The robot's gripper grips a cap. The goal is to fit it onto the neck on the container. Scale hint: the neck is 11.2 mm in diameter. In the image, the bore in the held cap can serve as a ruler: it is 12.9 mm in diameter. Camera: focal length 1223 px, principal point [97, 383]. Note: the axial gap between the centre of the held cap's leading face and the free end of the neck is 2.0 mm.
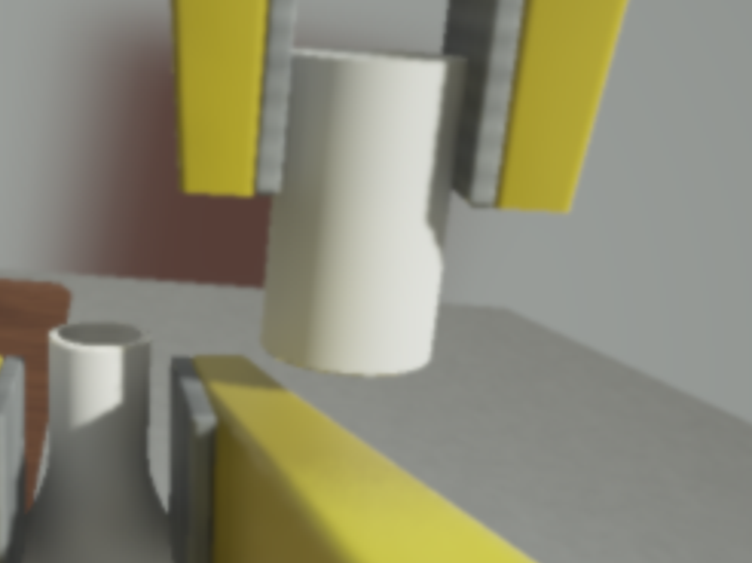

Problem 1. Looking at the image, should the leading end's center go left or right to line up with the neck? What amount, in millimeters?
Left, 25.1 mm

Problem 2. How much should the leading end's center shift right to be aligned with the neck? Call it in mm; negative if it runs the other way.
-25.1

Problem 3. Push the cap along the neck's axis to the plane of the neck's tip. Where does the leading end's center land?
[341, 369]

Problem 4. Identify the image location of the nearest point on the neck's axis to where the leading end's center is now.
[99, 315]

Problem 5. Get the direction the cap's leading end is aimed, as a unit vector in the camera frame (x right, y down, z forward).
[-0.04, 0.95, 0.32]

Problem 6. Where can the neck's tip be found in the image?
[99, 333]

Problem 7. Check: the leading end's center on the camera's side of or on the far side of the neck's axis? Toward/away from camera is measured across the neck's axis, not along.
Camera's side

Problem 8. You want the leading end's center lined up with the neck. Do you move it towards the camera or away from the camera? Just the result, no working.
Away

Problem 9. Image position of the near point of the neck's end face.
[94, 349]

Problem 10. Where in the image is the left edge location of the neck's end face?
[48, 331]

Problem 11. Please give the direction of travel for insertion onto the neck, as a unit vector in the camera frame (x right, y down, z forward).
[-0.01, 0.95, 0.32]

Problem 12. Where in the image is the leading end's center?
[343, 350]

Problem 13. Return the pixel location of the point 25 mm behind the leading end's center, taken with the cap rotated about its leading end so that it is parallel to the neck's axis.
[363, 90]

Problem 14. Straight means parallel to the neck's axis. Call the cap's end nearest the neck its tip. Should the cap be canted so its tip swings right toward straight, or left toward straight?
Right
